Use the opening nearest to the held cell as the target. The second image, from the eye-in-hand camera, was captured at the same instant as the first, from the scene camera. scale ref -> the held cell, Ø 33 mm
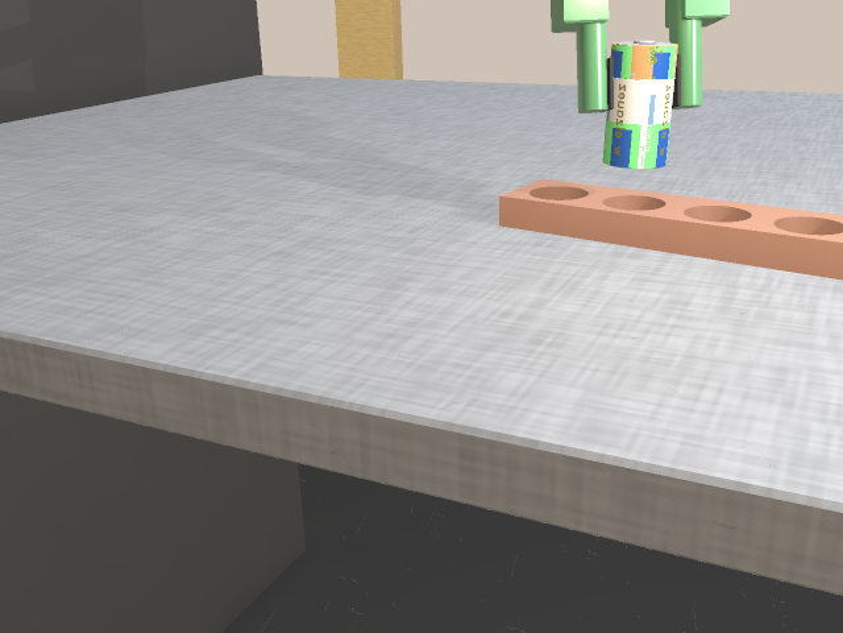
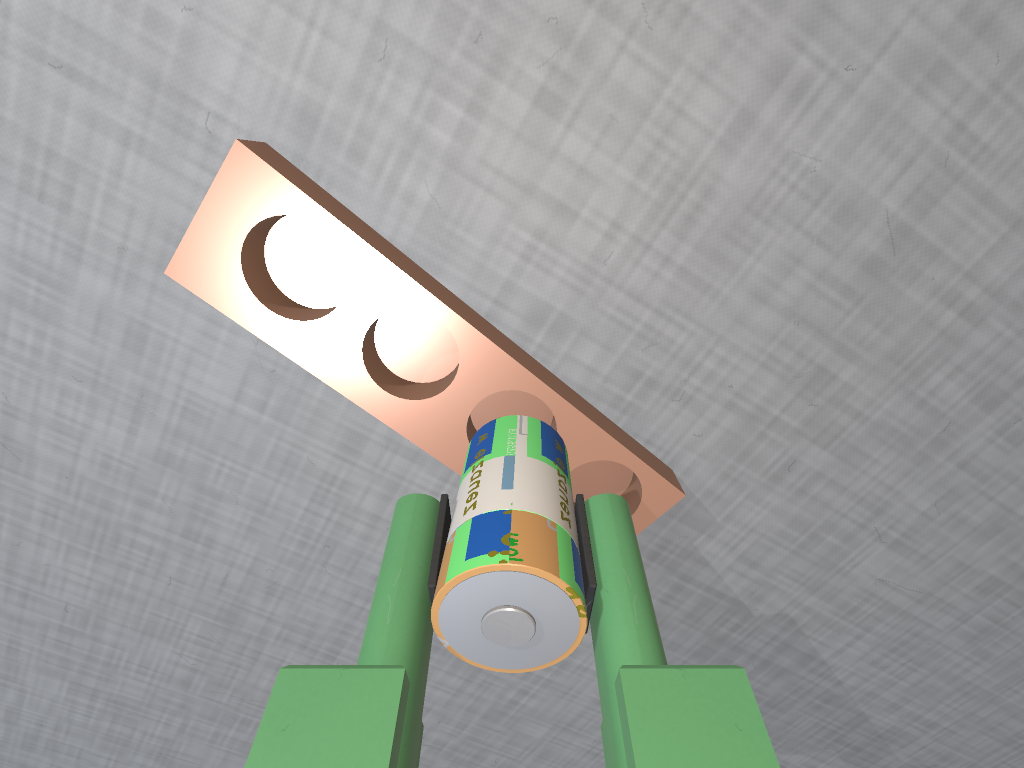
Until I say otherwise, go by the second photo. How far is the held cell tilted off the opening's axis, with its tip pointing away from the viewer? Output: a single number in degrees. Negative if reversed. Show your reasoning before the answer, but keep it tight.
If it were straight, the held cell would be seen about 33° from end-on
It's seen about 34° from end-on
Its rear end leans 34 - 33 = 1° away from the viewer, so its tip points toward the viewer
Answer: -1
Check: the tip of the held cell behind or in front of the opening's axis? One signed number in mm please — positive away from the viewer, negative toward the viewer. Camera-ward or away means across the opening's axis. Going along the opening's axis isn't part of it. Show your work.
The second photo: tip at (517, 458), opening at (511, 431)
The first photo: tip at (634, 163), opening at (633, 202)
Let g be the gap along the axis, d the offset away from the second photo's camera, and s the offset to the right in the second photo
s ≈ 2.0 mm
In the second photo it looks 9.0 mm out along the axis: 0.5 g + 0.87 d - 0.01 s = 9.0
In the first photo it looks 20.7 mm out along the axis: 0.97 g + 0.23 d - 0.07 s = 20.7
Solving: g = 22.0 mm, d = -2.3 mm
Answer: -2.3
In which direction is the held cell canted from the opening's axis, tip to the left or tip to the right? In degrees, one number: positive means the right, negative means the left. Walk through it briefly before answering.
Tip at (517, 458)
50 mm back along its center line: (510, 581)
If it were straight, that would be at (518, 579)
The difference has a component of 7.4 px to the left
At about 4.33 px/mm, that's 7.4 / 4.33 = 1.7 mm
Its rear end leans asin(1.7 / 50) = 2° that way, so its tip points to the right
Answer: 2
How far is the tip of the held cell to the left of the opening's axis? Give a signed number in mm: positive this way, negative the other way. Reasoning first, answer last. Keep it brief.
Tip at (517, 458), opening at (511, 431)
Gap along the axis ≈ 22.0 mm
Pushed straight in, it lands at (517, 425)
Its miss has a component of 5.4 px to the right
Scale that way ≈ 2.69 px/mm
Offset = 5.4 / 2.69 = 2.0 mm
Answer: -2.0
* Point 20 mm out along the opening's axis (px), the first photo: (636, 166)
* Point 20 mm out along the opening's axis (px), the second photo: (511, 461)
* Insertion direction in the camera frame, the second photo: [0.01, -0.41, 0.91]
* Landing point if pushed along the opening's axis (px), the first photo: (631, 203)
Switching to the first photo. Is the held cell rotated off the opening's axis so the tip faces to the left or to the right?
Left
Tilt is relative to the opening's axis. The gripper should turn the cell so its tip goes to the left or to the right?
So the tip goes to the right.
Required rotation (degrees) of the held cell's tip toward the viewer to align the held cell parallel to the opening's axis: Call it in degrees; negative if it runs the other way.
-1
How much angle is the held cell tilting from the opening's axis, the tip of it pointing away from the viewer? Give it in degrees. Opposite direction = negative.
-1
